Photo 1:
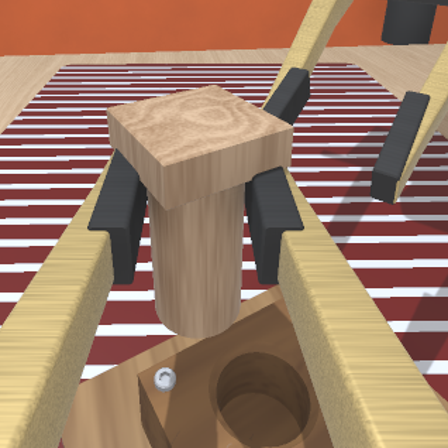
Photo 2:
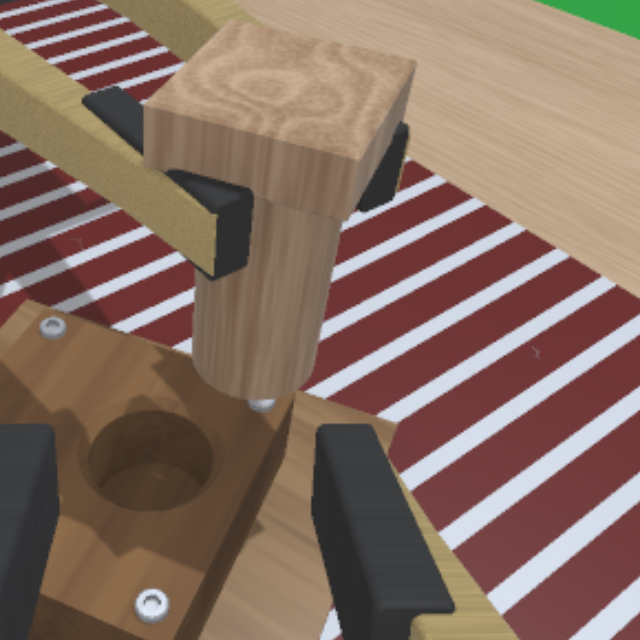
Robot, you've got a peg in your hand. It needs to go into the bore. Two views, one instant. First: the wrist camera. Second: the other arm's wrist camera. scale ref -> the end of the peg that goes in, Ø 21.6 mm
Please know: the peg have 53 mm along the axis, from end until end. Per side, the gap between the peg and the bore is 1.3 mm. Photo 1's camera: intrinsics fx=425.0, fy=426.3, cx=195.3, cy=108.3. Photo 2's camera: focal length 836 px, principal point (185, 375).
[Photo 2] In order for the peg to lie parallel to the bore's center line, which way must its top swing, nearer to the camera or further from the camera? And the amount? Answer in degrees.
0°

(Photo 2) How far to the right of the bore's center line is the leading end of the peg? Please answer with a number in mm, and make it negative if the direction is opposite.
+18

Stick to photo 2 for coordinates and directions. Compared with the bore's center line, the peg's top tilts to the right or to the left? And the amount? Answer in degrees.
Right, 1°

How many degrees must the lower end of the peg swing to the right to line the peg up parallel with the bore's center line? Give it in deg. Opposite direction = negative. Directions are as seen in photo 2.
+1

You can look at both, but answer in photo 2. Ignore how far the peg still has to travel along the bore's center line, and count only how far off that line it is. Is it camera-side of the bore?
No.
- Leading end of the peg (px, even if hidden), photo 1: (197, 306)
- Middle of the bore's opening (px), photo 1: (263, 389)
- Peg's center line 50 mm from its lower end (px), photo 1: (195, 129)
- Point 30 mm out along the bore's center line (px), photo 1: (271, 303)
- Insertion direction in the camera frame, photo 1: [0.00, 0.92, 0.39]
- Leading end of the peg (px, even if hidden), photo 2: (251, 362)
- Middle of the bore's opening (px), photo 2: (150, 450)
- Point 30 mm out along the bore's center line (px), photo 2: (148, 338)
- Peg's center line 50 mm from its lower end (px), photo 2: (284, 102)
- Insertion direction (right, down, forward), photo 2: [-0.02, 0.69, 0.72]
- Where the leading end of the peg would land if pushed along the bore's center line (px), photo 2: (243, 436)
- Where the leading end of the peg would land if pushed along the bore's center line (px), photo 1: (197, 362)

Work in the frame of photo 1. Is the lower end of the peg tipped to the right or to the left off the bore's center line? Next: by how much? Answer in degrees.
Right, 1°
